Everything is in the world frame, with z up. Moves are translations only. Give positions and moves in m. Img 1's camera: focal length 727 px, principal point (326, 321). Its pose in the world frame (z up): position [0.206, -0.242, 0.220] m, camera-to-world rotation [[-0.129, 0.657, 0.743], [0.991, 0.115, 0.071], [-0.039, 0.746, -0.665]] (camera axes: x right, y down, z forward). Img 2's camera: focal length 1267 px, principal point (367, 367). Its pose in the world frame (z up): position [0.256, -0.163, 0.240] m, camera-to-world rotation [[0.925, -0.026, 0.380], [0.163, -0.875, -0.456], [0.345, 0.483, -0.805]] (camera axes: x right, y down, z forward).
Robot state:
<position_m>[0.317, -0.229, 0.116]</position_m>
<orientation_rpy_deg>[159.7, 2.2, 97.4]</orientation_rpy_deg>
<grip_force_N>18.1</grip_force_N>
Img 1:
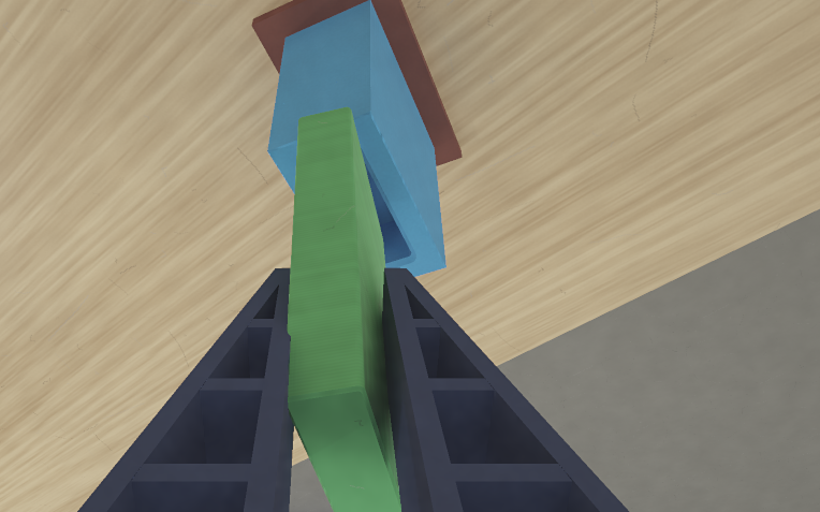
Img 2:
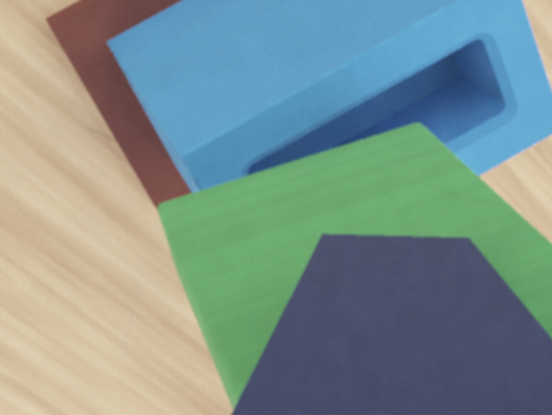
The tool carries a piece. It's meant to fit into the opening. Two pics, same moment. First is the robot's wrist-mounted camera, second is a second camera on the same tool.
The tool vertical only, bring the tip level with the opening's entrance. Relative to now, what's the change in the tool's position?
[0.000, 0.000, -0.007]
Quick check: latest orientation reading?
[159.7, 2.2, 97.4]
